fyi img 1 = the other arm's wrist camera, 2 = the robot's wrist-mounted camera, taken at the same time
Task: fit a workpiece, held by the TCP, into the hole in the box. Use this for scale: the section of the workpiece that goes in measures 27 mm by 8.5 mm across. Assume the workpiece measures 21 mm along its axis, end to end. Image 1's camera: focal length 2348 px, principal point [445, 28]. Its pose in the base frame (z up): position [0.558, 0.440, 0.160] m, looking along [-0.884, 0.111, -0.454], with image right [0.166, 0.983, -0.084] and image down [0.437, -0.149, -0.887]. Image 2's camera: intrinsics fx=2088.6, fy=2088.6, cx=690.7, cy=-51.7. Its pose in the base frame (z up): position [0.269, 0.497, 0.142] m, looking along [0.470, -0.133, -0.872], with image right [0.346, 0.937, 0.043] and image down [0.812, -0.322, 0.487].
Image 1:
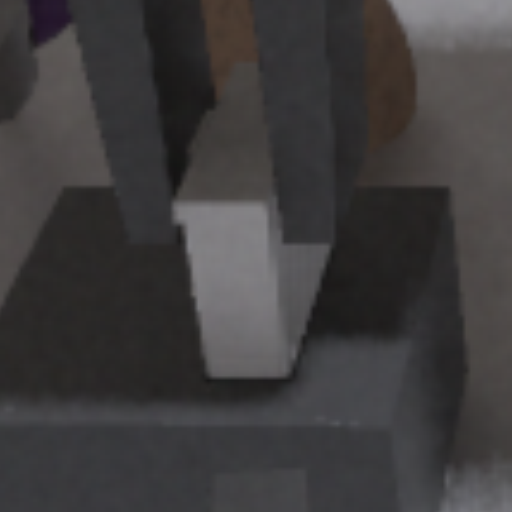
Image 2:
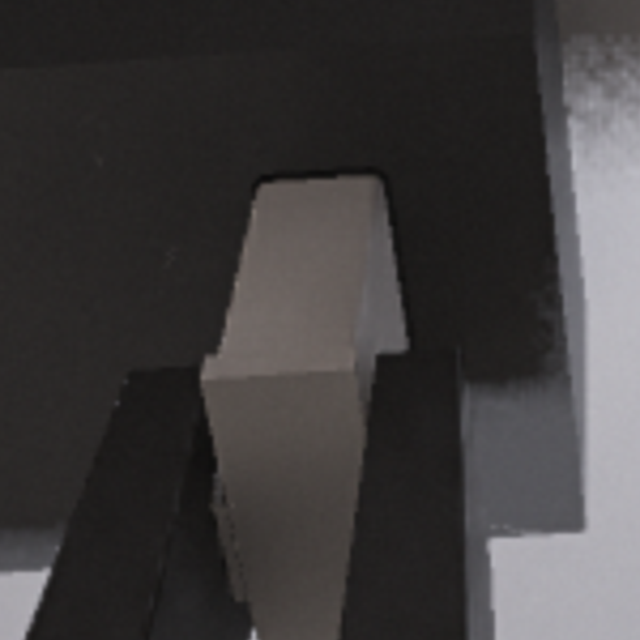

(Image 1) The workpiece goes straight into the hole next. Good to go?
Yes. It's lined up and straight, so guide it straight in.
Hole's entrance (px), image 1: [274, 304]
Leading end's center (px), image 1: [274, 302]
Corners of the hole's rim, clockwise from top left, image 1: [257, 232], [340, 232], [292, 383], [201, 382]
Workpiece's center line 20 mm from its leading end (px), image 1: [250, 136]
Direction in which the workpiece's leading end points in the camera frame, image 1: [0.08, 0.89, 0.45]
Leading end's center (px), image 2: [345, 333]
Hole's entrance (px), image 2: [346, 331]
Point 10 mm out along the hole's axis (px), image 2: [330, 429]
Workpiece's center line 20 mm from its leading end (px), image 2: [313, 541]
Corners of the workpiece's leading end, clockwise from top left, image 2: [255, 181], [381, 172], [428, 472], [312, 480]
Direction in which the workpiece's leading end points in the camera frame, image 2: [-0.04, -0.49, 0.87]
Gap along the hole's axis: 0 mm
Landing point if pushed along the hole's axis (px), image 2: [346, 331]
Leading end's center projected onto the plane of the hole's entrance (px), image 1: [274, 304]
